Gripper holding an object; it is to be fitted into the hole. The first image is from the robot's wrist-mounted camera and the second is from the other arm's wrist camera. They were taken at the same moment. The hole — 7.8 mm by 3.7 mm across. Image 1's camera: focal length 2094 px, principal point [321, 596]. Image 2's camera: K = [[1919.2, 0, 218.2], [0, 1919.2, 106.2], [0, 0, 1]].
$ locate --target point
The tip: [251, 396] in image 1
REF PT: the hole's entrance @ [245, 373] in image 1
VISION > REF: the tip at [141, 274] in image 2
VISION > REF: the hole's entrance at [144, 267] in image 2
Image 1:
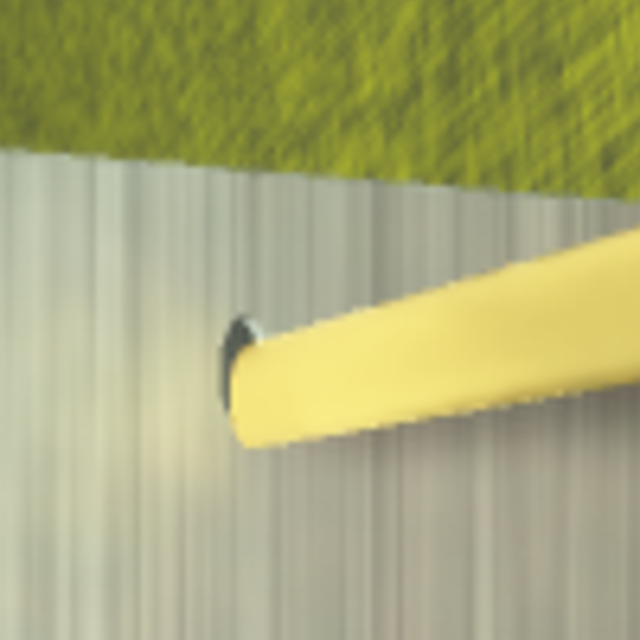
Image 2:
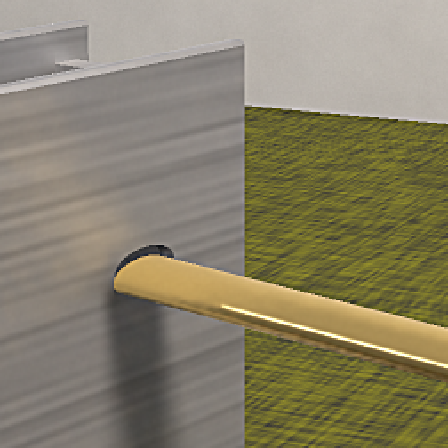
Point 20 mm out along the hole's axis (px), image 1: [359, 340]
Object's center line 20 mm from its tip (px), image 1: [375, 367]
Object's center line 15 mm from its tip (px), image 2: [282, 311]
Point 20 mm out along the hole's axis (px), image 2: [333, 311]
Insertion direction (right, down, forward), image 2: [-0.77, -0.12, 0.62]
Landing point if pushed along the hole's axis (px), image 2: [131, 272]
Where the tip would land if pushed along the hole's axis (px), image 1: [245, 398]

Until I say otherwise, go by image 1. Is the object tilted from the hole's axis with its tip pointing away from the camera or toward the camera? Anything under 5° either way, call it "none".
none

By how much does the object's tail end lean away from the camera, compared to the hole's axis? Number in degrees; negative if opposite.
1

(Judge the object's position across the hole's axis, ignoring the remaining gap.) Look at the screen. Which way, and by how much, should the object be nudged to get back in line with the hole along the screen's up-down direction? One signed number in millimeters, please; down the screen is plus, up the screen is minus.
-1.6 mm

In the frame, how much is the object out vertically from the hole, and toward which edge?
1.6 mm, toward the bottom edge

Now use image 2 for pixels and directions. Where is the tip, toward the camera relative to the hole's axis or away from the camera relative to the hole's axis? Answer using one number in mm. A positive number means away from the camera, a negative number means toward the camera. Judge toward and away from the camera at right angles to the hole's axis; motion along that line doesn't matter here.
-1.6

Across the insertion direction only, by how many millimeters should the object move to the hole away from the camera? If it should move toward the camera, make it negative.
+1.6 mm

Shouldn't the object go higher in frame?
Yes

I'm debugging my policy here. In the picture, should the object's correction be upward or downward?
Upward
